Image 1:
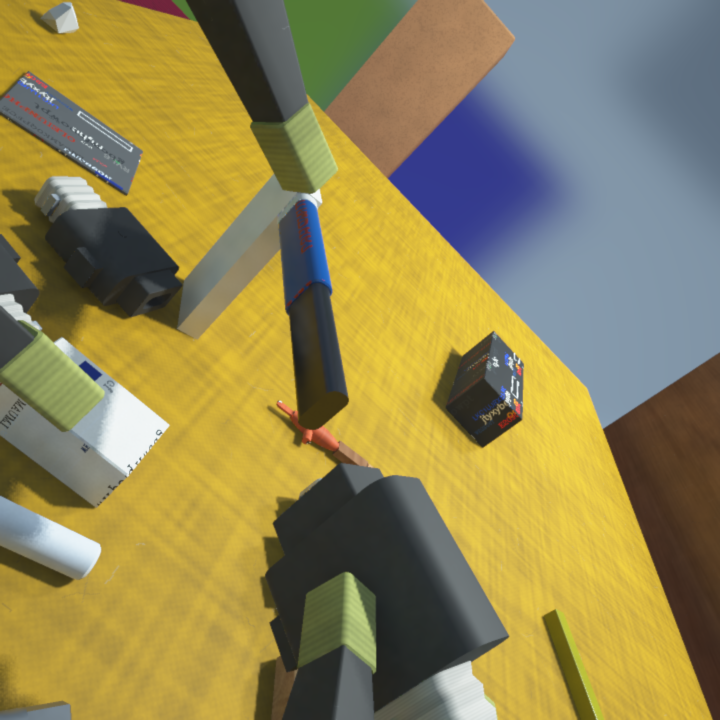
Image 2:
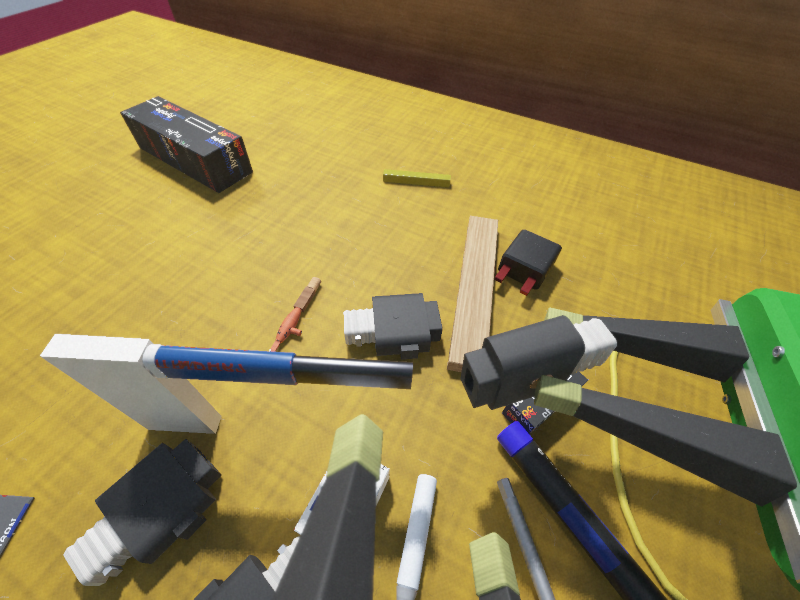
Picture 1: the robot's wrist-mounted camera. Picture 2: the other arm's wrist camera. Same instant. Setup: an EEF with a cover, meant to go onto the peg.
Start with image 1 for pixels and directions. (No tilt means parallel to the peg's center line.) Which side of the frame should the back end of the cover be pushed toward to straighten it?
Left
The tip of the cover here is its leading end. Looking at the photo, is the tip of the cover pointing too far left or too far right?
It's pointing too far left.
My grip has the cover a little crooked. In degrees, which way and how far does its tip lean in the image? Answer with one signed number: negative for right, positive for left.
16°
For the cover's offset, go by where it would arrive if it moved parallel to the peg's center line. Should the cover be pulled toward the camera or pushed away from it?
pulled
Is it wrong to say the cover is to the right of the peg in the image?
Yes
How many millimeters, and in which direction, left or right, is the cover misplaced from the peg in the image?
2 mm, left
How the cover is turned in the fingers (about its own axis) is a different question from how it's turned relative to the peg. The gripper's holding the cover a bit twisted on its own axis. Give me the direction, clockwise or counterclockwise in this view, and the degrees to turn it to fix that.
Clockwise, 10°
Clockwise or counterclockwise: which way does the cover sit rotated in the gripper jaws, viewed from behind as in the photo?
Counterclockwise
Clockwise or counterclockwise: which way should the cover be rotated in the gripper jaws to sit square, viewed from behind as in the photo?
Clockwise
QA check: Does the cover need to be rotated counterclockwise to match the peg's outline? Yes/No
Yes
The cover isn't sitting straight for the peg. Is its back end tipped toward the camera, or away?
Away
